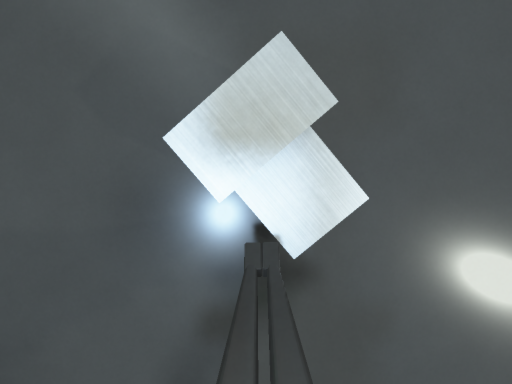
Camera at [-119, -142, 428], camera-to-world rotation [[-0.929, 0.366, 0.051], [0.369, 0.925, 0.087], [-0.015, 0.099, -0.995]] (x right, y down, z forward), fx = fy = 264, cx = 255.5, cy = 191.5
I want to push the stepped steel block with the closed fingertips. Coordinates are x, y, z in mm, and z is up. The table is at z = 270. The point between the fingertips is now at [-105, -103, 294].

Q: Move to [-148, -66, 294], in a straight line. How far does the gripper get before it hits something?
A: All the way

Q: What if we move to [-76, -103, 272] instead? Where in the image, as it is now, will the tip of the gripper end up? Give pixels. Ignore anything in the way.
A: [217, 252]

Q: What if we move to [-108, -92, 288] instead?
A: [274, 258]

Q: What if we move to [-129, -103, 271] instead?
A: [298, 220]
